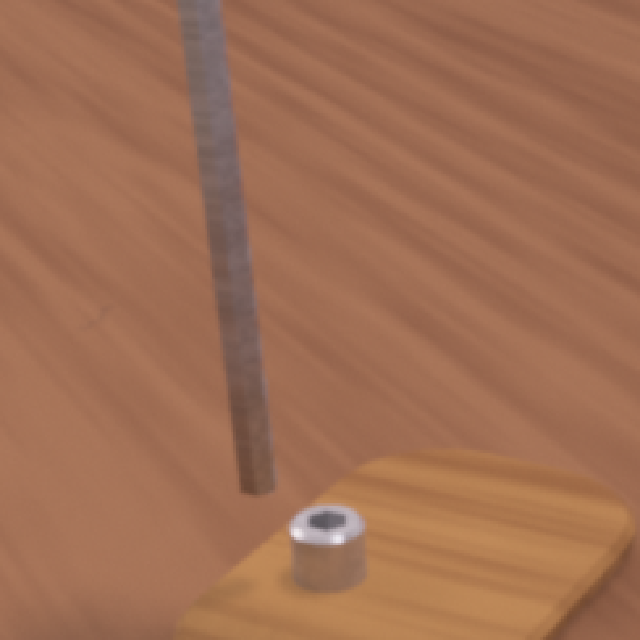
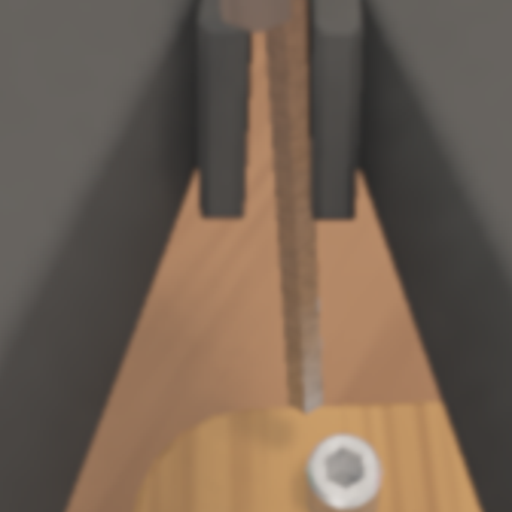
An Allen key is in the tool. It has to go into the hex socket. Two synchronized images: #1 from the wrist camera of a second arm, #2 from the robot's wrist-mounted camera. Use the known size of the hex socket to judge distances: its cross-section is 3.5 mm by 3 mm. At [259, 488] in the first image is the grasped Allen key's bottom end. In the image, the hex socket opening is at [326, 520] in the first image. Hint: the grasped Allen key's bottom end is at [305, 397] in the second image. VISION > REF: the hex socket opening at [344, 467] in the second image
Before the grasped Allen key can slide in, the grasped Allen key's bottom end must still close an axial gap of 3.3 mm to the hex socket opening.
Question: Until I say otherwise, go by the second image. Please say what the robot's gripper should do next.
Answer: Swing the Allen key's top 3° to the right, pivoting on its tip. Turn it 3° anticlockwise, as seen from its top. Shift the Allen key 3.3 mm to the right and 3.8 mm nearer to the camera. Then push it straight in.

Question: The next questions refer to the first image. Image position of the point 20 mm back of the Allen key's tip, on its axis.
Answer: [229, 246]

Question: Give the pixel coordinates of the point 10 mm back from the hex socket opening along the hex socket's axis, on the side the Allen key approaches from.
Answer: [320, 404]

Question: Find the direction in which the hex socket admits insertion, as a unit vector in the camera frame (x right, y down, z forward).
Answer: [0.08, 0.87, 0.48]

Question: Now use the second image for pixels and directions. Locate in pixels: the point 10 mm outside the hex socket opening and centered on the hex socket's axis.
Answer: [348, 402]

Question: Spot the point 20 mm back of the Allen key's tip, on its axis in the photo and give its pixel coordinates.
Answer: [297, 247]

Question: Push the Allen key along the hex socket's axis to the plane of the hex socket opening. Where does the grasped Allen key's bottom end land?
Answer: [304, 418]

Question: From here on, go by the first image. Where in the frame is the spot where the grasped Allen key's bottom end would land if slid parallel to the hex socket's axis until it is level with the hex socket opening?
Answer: [261, 525]
